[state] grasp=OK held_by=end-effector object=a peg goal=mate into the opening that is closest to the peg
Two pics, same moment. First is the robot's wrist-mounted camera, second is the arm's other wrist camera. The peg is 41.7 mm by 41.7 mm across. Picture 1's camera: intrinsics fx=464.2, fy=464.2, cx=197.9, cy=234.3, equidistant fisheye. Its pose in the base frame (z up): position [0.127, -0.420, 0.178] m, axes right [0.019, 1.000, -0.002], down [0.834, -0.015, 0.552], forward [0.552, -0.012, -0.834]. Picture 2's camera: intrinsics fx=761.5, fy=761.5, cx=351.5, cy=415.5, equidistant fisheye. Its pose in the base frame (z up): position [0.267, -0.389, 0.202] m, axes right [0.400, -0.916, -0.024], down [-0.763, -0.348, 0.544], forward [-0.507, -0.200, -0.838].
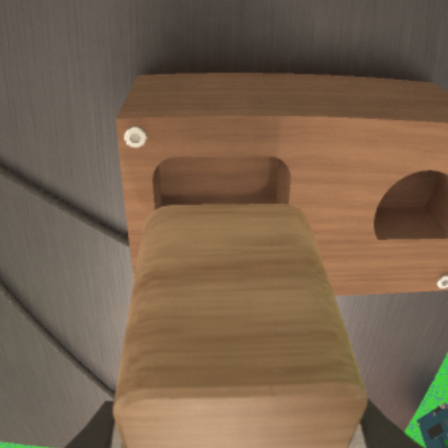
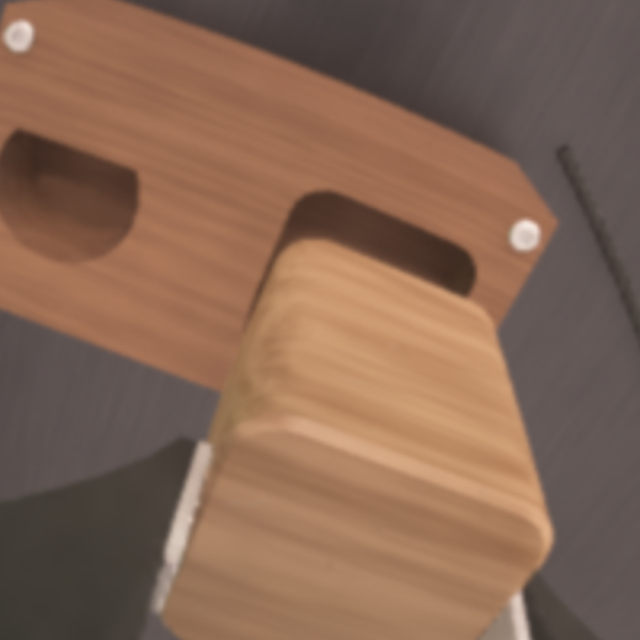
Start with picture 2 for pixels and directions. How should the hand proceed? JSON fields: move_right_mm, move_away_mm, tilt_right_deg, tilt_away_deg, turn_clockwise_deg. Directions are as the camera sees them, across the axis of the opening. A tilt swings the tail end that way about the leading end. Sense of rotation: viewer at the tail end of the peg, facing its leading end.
{"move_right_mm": 0.0, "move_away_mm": -0.3, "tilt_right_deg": 0, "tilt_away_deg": 0, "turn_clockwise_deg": 0}
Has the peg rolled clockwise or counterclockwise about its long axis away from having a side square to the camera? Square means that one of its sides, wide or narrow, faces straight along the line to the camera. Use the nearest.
clockwise
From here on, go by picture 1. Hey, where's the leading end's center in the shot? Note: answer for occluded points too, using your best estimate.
(225,269)
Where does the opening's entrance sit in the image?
(221,217)
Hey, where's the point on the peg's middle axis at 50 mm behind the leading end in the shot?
(237,430)
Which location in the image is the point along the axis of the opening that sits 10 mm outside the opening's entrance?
(223,234)
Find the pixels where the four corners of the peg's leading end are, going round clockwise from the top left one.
(146,207), (305,205), (290,320), (157,323)
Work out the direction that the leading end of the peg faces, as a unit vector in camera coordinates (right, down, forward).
[0.00, -0.55, 0.83]
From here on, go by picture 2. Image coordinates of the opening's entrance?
(357,302)
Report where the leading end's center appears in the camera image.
(354,365)
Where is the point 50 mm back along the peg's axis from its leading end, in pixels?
(346,554)
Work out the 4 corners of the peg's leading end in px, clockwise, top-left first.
(295,232), (499,319), (404,478), (221,410)
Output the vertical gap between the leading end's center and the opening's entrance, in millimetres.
27.5 mm
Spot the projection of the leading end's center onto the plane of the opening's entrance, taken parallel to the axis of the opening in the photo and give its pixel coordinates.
(357,303)
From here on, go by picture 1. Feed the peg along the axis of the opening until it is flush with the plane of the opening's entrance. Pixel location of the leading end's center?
(221,216)
